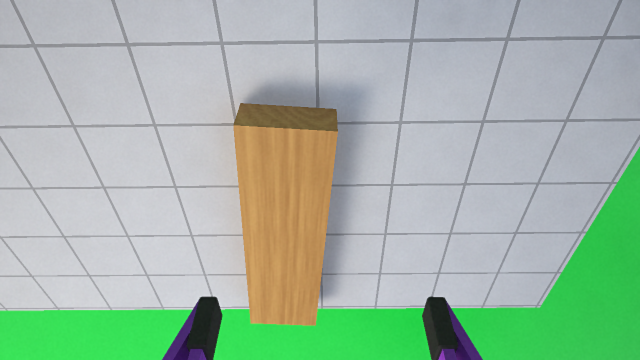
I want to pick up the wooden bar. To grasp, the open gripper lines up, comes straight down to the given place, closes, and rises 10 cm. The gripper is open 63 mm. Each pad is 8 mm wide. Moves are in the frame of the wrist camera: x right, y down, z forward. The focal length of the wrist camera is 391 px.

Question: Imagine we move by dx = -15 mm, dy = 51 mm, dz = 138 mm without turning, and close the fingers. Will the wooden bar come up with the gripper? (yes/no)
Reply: no
